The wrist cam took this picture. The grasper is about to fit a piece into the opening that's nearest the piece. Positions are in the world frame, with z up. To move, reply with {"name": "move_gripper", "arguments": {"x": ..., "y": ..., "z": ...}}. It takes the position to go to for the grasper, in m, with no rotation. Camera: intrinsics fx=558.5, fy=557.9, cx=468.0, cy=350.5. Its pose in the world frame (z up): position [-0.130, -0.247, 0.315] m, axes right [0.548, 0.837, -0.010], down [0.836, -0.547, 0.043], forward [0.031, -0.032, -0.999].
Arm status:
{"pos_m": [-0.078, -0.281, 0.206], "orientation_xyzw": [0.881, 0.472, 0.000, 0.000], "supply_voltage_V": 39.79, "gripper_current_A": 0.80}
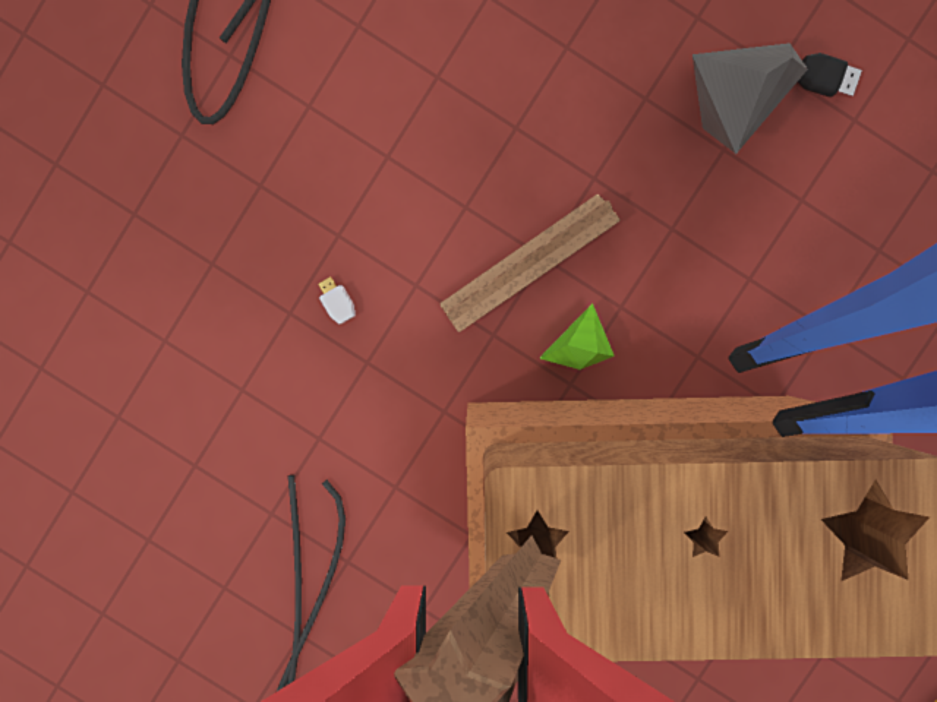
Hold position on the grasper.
{"name": "move_gripper", "arguments": {"x": -0.078, "y": -0.281, "z": 0.206}}

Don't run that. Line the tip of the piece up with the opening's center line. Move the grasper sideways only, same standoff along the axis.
{"name": "move_gripper", "arguments": {"x": -0.079, "y": -0.276, "z": 0.206}}
